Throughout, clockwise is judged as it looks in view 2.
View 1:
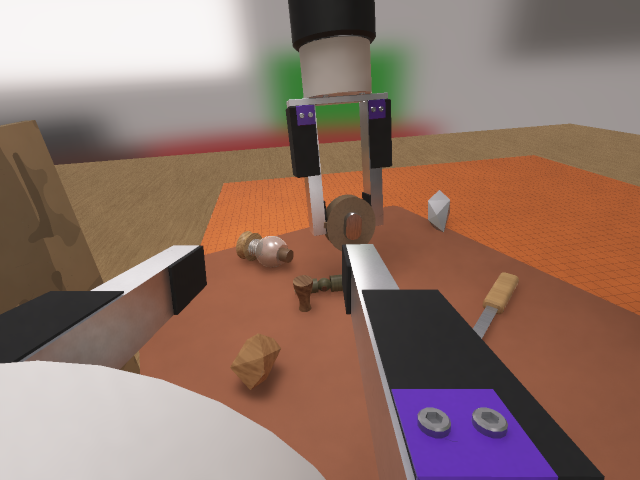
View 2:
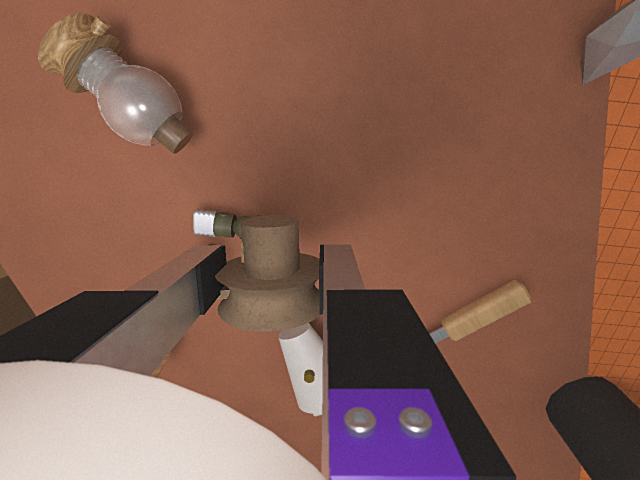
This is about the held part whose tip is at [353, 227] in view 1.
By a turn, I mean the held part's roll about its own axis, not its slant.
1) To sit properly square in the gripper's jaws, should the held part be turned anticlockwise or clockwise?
Clockwise
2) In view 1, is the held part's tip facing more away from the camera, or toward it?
Toward
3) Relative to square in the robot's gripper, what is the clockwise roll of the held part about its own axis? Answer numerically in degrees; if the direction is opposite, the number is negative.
-7.0
